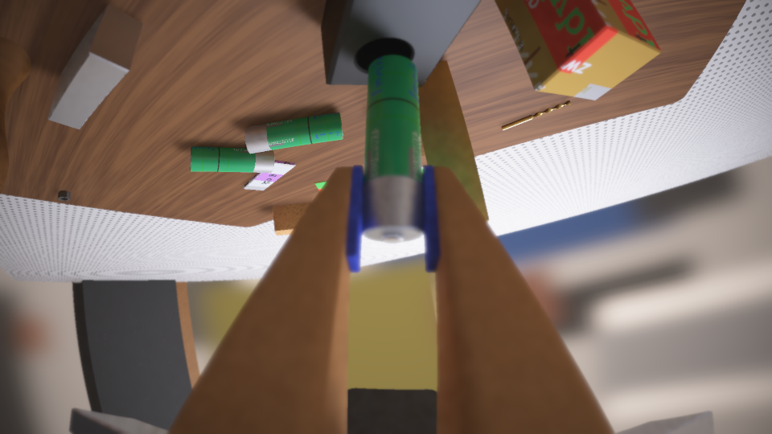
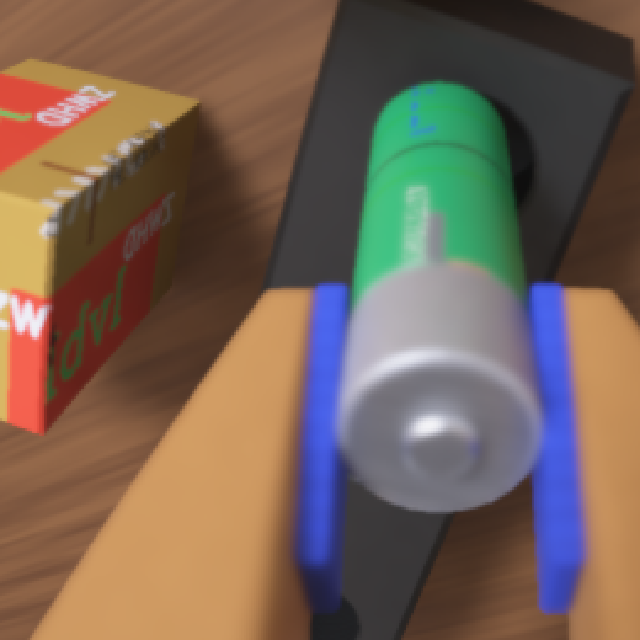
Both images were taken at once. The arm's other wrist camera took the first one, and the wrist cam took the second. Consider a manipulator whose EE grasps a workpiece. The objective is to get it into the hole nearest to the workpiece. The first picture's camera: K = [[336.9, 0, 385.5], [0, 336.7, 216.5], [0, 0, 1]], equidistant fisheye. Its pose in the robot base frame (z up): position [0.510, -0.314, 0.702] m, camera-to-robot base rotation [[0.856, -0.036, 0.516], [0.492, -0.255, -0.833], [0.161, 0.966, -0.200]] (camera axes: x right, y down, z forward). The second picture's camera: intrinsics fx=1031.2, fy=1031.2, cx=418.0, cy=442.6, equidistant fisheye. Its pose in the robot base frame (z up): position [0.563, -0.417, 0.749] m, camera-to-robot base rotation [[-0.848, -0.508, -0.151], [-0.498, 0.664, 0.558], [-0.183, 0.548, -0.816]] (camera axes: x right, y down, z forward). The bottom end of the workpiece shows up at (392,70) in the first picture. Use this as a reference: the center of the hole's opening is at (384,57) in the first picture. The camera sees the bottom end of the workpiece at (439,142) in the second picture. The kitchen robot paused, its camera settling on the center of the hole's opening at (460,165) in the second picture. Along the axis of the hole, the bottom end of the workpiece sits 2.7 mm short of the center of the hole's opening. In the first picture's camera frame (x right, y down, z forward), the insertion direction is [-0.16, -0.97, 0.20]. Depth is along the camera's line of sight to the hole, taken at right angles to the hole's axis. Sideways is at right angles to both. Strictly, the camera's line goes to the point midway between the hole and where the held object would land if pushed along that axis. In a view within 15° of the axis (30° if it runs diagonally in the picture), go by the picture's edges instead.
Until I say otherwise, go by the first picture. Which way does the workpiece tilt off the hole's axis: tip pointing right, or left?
right
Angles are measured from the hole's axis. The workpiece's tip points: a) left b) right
b
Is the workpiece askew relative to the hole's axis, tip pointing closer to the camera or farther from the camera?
farther
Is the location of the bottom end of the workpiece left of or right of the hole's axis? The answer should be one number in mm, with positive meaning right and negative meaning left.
2
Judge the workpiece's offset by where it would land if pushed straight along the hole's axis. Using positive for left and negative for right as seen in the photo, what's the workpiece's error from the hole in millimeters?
-2 mm
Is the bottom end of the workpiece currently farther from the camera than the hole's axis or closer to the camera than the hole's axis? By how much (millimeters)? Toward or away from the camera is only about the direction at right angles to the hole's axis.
4 mm farther
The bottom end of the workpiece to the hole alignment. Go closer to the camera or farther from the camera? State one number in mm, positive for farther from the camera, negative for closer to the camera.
-4
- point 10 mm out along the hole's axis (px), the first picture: (390,84)
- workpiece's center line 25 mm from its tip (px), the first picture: (392,141)
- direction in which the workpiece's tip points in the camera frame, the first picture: [0.01, -0.95, 0.31]
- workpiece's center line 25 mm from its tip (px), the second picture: (439,256)
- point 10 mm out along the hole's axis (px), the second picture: (446,195)
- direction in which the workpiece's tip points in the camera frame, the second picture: [0.02, -0.65, 0.76]
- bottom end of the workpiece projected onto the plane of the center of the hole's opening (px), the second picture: (443,135)
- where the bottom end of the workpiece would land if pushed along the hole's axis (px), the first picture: (391,63)
